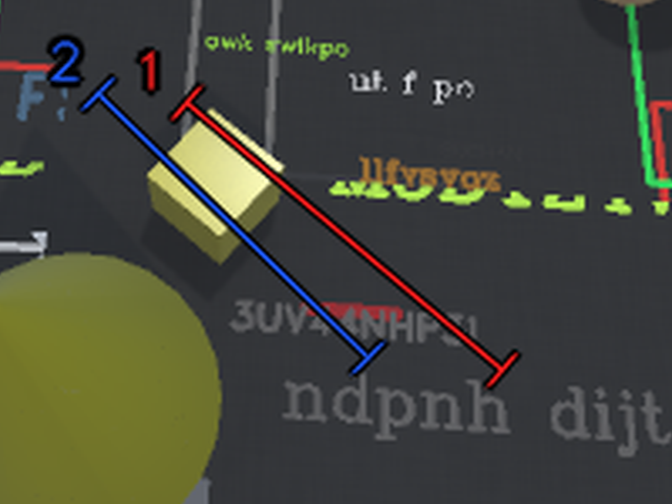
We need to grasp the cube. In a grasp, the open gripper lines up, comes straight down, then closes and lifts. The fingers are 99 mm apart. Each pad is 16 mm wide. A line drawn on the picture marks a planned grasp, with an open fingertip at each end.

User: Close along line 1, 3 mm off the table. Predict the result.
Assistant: It slips out as the fingers close.
